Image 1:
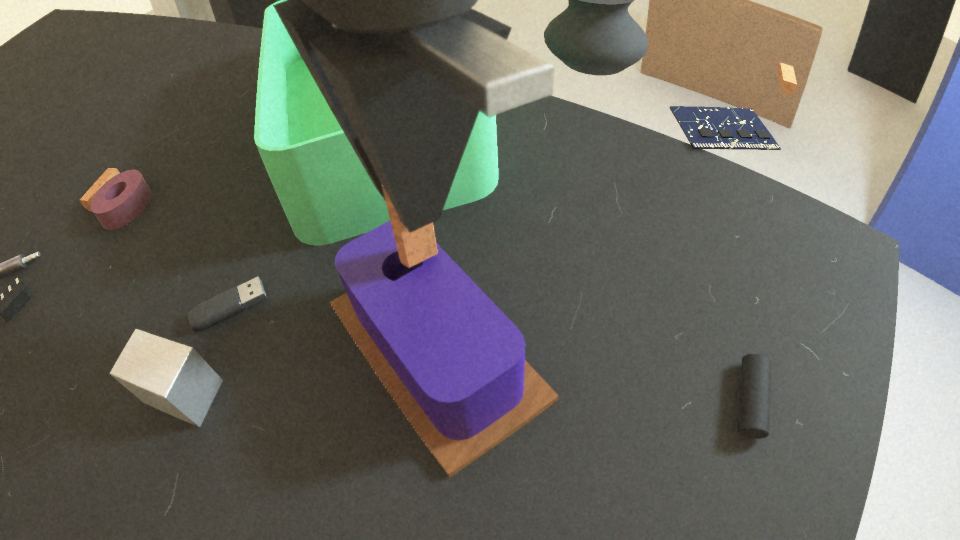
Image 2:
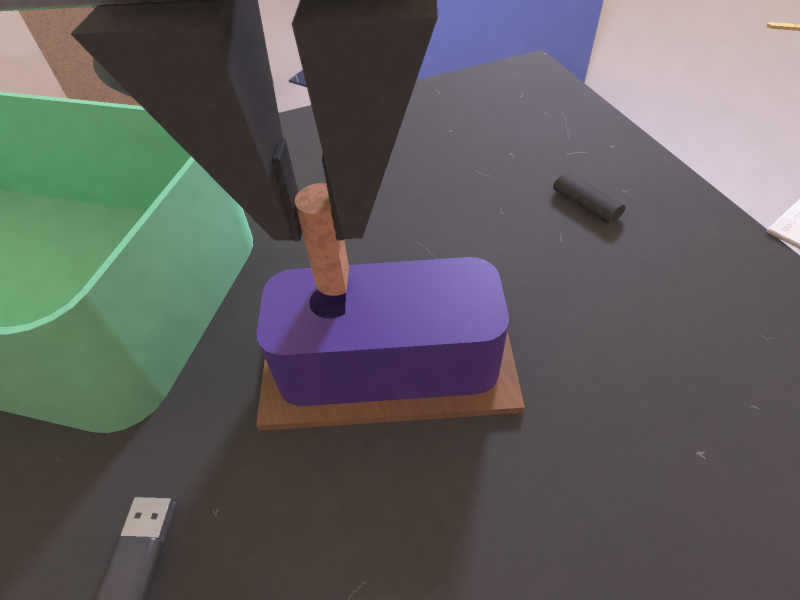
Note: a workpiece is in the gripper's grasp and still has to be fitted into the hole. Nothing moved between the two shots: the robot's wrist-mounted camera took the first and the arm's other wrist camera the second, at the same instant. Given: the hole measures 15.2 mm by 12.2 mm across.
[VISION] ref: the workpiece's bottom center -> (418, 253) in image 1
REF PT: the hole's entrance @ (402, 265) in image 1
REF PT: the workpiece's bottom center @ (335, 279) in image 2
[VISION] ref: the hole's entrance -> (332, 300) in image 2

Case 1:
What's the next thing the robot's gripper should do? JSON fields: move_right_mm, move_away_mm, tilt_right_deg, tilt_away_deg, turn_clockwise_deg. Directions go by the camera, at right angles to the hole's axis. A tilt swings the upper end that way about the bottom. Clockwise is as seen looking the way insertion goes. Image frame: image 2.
{"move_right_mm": -2.7, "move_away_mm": -6.1, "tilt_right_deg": 0, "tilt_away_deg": -1, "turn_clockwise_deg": -4}
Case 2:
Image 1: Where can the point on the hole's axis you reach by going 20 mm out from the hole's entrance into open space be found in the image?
(391, 226)
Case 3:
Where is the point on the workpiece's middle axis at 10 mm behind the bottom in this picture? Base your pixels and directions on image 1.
(414, 234)
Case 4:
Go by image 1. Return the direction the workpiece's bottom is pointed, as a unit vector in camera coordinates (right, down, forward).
[0.05, 0.65, 0.76]
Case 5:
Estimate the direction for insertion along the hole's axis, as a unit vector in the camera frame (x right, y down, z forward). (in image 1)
[0.06, 0.64, 0.76]
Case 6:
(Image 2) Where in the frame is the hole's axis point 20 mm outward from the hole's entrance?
(322, 258)
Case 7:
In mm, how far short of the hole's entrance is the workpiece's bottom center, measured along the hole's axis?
2.9 mm
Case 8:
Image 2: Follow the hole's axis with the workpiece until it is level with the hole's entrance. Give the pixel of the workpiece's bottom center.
(337, 285)
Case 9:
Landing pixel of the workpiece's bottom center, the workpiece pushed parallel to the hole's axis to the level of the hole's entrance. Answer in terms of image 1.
(419, 259)
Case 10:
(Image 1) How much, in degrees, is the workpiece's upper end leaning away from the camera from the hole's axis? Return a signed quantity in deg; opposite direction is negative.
1
